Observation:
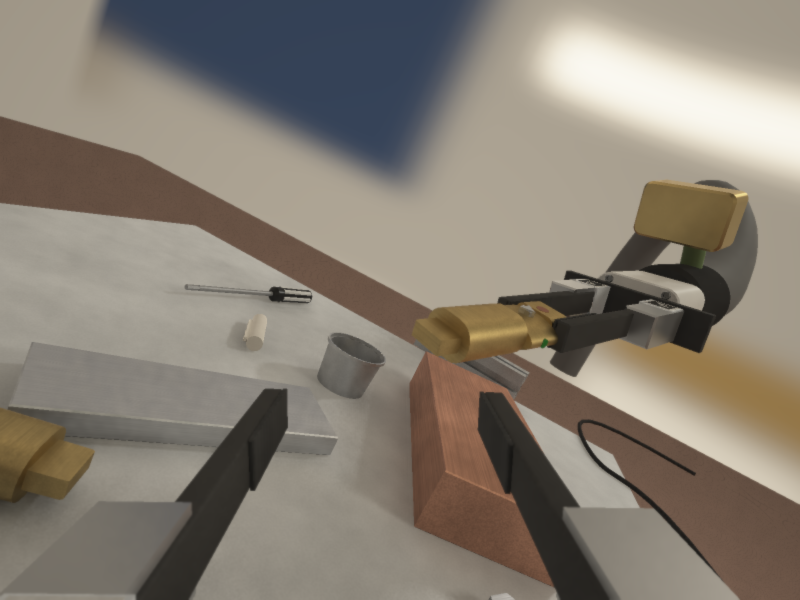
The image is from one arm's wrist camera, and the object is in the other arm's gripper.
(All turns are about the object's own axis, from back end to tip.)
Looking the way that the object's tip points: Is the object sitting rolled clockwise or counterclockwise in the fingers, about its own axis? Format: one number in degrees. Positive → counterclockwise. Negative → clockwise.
8
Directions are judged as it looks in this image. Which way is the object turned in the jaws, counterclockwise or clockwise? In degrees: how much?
clockwise, 8 degrees
